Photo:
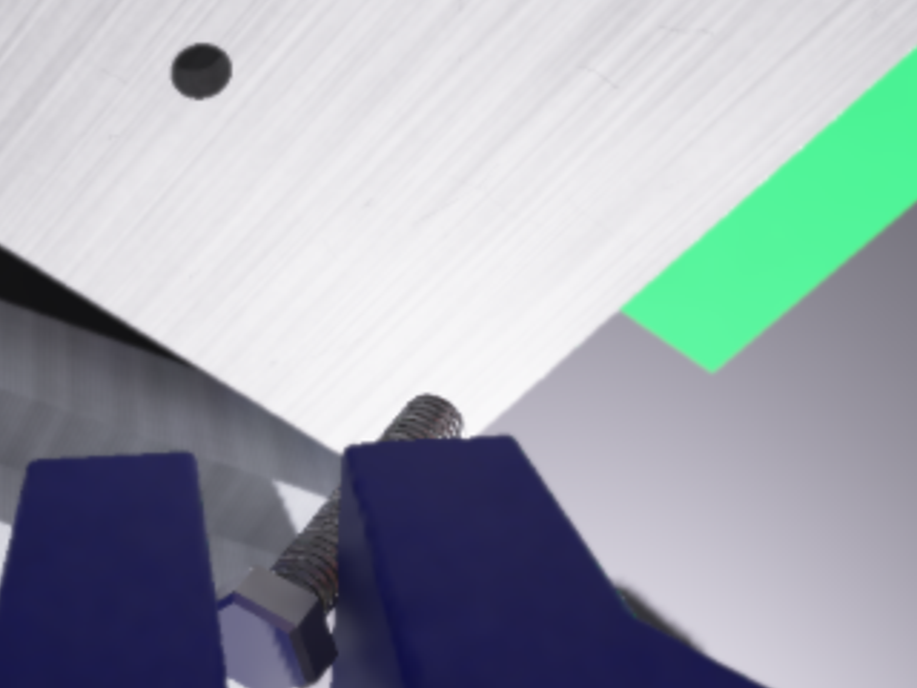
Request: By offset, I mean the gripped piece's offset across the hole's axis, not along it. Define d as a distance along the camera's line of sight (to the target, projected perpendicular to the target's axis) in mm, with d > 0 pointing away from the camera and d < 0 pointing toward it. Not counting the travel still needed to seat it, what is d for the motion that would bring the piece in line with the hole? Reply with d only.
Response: -5.3
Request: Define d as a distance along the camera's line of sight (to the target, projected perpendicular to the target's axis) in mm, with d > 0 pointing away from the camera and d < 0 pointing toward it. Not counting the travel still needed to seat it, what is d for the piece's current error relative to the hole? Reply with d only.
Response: 5.3
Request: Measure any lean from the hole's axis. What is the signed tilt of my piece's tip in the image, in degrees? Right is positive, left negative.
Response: 34°
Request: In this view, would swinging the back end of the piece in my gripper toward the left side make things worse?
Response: Yes
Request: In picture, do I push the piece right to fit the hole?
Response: No
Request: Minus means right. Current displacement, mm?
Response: -9.1 mm
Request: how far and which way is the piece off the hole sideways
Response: 9.1 mm right
